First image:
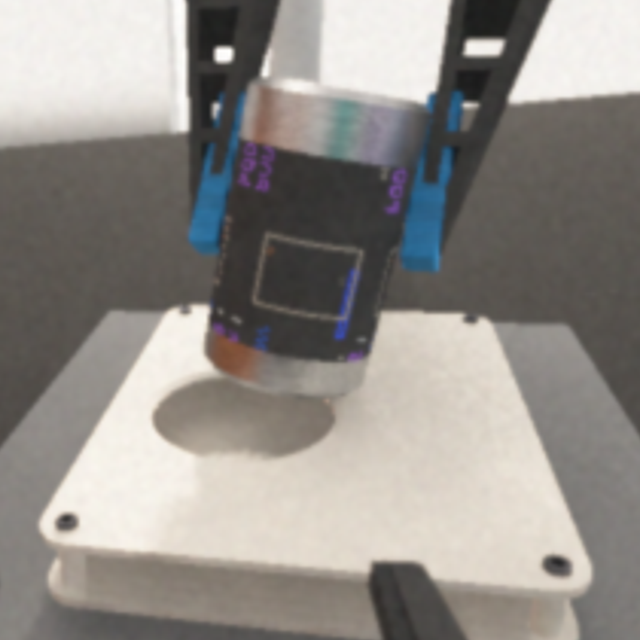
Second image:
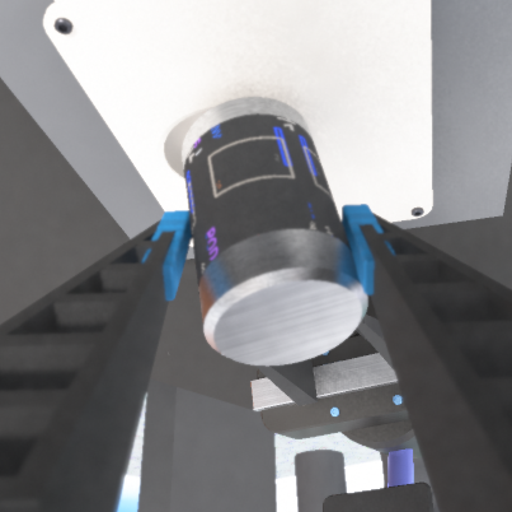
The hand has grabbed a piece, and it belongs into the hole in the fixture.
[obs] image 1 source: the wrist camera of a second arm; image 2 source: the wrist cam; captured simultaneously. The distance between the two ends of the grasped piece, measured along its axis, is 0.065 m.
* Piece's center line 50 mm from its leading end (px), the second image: (276, 276)
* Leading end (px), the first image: (280, 369)
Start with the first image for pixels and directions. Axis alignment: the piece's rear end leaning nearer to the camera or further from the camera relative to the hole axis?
Further
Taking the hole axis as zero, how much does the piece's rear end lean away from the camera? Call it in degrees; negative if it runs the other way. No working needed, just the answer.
+6
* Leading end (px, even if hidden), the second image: (245, 146)
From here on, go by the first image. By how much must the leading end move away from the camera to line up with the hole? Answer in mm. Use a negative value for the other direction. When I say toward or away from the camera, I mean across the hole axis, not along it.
-9.5
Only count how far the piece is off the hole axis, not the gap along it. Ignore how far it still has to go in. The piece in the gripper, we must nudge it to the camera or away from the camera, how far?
To the camera, 9.5 mm.
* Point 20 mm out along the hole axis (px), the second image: (229, 207)
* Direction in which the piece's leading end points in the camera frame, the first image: [-0.16, 0.93, 0.34]
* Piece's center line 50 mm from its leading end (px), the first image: (325, 159)
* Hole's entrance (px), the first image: (242, 409)
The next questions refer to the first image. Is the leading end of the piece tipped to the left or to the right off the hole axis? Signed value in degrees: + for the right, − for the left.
-11
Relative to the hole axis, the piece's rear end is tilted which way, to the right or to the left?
Right
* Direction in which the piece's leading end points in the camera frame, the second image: [-0.16, -0.73, 0.67]
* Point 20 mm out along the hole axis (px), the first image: (241, 330)
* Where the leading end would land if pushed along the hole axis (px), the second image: (245, 131)
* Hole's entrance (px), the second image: (229, 156)
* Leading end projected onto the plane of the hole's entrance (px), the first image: (280, 391)
